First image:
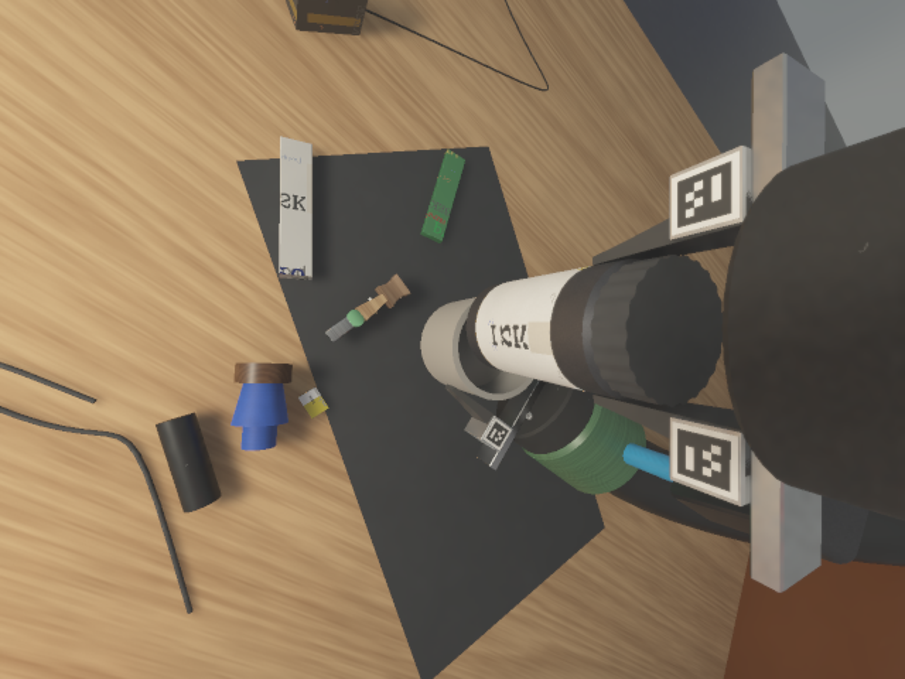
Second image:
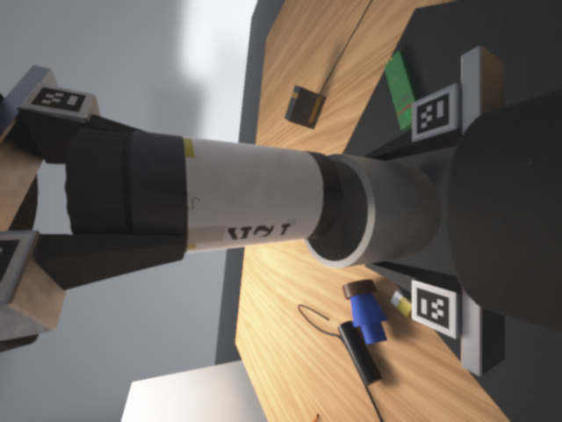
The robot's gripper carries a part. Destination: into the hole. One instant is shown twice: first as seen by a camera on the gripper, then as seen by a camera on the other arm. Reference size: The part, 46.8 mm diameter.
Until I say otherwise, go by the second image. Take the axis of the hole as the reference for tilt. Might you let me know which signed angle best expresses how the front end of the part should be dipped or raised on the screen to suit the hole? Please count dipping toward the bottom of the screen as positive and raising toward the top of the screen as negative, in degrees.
+1.9°
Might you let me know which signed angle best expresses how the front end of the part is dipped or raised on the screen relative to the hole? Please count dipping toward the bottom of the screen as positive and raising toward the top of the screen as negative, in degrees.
-1.9°
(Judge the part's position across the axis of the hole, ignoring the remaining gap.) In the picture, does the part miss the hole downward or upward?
It misses upward in the picture.
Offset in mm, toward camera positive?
-7.7 mm
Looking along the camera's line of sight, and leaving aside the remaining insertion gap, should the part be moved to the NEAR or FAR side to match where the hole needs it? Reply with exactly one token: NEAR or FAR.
NEAR
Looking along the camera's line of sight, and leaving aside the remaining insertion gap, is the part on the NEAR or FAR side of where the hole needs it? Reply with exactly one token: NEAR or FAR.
FAR
